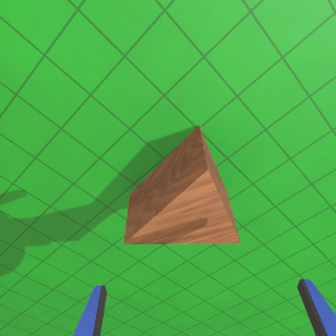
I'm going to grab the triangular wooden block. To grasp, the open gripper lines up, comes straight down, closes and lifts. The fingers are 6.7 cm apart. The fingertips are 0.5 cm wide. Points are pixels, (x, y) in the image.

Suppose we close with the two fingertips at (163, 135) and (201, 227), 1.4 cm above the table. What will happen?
It's held firmly, and lifts cleanly.
